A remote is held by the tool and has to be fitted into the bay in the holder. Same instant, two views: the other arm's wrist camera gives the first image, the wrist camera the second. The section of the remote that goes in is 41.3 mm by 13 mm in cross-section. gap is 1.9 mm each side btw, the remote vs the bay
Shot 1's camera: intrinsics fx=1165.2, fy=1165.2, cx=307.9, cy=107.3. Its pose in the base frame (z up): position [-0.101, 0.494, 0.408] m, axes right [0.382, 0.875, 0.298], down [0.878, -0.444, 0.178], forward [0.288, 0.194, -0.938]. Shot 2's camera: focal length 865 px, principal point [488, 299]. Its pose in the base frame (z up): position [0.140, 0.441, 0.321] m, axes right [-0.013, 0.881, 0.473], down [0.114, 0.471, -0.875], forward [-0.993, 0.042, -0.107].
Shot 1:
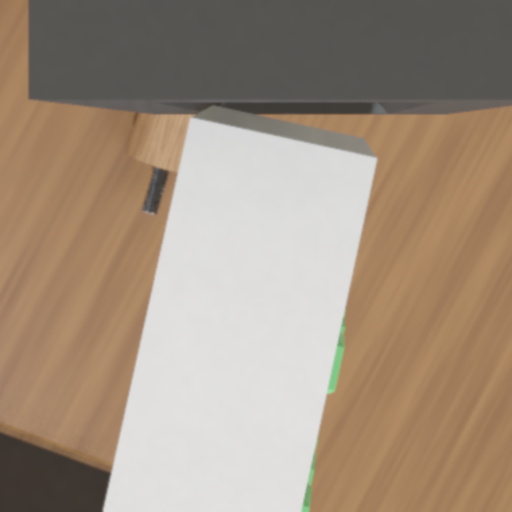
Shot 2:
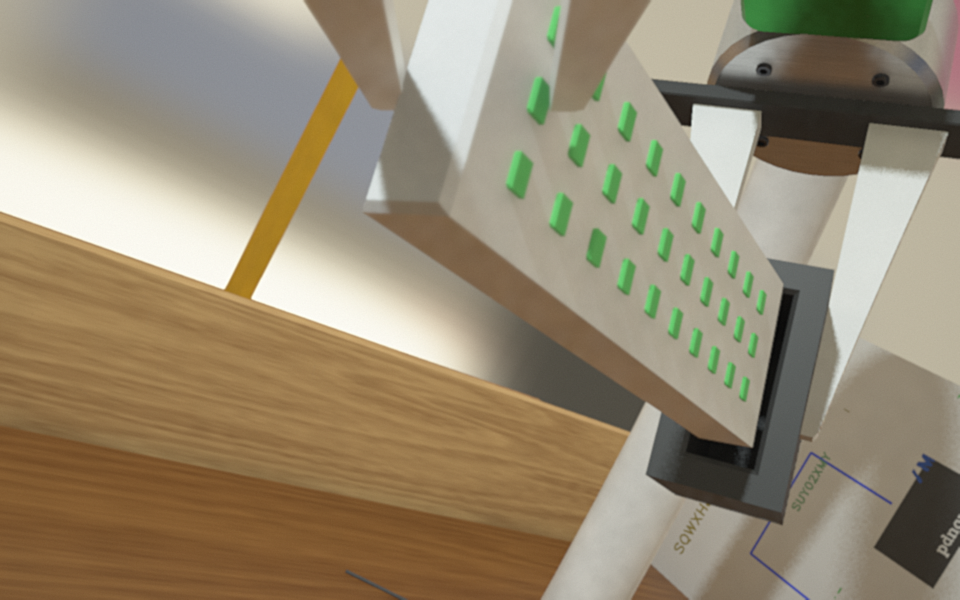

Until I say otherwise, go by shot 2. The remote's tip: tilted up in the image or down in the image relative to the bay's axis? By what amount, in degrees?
4° down
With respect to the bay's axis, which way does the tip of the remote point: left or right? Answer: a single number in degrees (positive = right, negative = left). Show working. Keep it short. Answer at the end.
Tip at [742, 361]
50 mm back along its center line: [678, 294]
If it were straight, that would be at [730, 305]
The difference has a component of 52.0 px left
At about 5.2 px/mm, that's 52.0 / 5.2 = 10.0 mm
Its rear end leans asin(10.0 / 50) = 12° that way, so its tip points right
Answer: 12
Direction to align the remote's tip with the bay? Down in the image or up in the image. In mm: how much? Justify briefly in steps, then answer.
Tip at [742, 361], bay at [739, 372]
Gap along the axis ≈ 1.6 mm
Pushed straight in, it lands at [743, 363]
Its miss has a component of 8.8 px up in the image
Scale that way ≈ 3.94 px/mm
Offset = 8.8 / 3.94 = 2.2 mm
Answer: 2.2 mm down
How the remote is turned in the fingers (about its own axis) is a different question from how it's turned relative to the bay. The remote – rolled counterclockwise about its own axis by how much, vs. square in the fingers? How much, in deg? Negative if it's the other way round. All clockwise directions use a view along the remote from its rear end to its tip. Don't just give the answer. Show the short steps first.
Across its tip, its midline runs from [727, 438] to [757, 287]
Square in the fingers, that would run from [751, 439] to [734, 289]
So it's rolled about 17° clockwise
Answer: -17
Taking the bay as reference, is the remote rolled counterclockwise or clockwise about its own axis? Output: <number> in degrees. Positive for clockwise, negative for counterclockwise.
-2
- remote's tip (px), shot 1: [300, 127]
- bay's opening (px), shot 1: [298, 109]
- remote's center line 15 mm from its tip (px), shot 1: [262, 299]
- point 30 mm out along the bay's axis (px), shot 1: [298, 452]
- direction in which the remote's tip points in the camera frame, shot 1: [0.21, -0.98, 0.03]
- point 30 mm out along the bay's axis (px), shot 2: [733, 343]
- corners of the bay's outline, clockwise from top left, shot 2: [726, 281], [794, 293], [754, 469], [684, 451]
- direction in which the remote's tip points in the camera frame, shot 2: [0.50, 0.33, 0.80]
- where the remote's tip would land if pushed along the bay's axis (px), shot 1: [300, 108]
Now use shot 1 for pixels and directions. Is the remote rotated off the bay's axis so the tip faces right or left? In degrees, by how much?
12° right
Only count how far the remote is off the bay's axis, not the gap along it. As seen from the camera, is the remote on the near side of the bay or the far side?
near
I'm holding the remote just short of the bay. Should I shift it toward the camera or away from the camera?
I should shift it away from the camera.
